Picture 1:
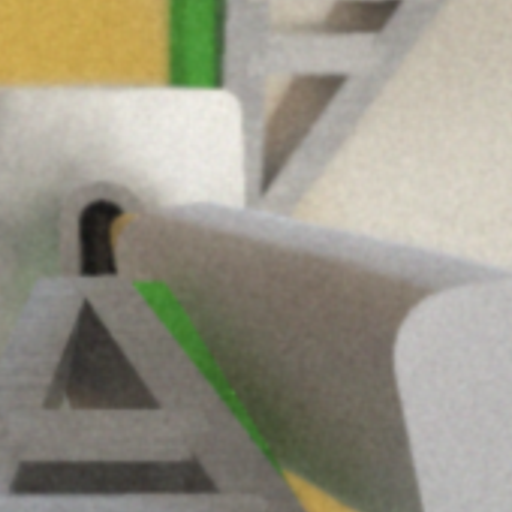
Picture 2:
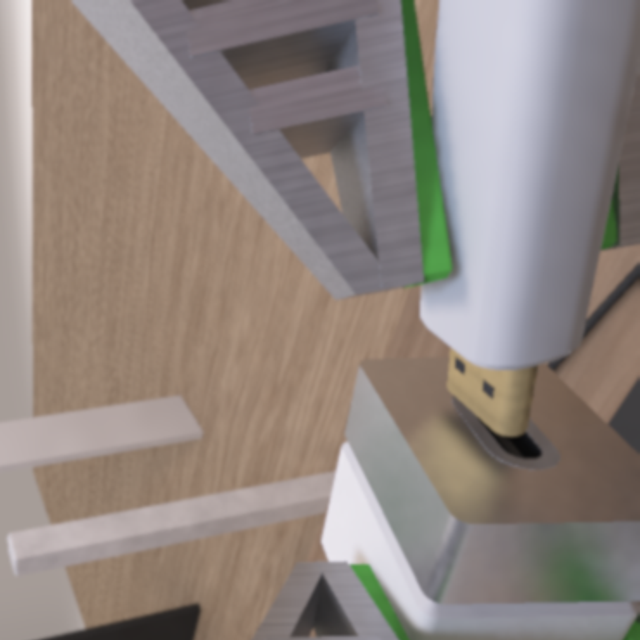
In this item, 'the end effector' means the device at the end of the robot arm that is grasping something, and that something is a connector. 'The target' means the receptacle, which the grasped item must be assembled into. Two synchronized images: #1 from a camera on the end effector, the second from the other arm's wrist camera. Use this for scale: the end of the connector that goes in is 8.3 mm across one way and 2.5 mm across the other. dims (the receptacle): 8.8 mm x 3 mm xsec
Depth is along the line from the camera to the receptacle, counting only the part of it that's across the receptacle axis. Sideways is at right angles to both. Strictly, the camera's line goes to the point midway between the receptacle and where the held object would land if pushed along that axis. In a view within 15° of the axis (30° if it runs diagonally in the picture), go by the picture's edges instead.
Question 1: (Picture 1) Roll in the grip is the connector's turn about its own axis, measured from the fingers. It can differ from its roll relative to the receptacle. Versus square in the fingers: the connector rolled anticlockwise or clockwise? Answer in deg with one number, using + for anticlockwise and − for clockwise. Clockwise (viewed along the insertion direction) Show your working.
Across its leading end, its midline runs from (125, 213) to (151, 345)
Square in the fingers, that would run from (135, 213) to (140, 346)
So it's rolled about 9° anticlockwise
=> 9
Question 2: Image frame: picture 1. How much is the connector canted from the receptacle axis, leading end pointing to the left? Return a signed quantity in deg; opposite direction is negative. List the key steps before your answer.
Leading end at (138, 279)
30 mm back along its center line: (466, 408)
If it were straight, that would be at (315, 412)
The difference has a component of 157.5 px to the right
At about 29.14 px/mm, that's 157.5 / 29.14 = 5.4 mm
Its tail end leans asin(5.4 / 30) = 10° that way, so its leading end points to the left
=> 10
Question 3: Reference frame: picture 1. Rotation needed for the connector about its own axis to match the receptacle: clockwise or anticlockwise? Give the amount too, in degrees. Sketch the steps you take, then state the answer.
Across its leading end, its midline runs from (125, 213) to (151, 345)
Matched to the receptacle, that would run from (135, 213) to (140, 346)
So it's rolled about 9° anticlockwise
=> 9° clockwise
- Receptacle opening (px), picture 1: (104, 268)
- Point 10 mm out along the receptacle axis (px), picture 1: (140, 297)
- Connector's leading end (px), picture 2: (485, 408)
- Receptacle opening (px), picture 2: (502, 426)
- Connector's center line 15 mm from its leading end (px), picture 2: (507, 228)
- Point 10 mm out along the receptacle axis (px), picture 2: (544, 313)
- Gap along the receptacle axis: 1.5 mm
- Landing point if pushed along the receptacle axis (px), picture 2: (479, 424)
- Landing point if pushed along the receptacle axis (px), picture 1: (132, 275)
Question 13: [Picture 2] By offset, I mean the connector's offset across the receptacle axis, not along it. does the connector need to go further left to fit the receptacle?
no
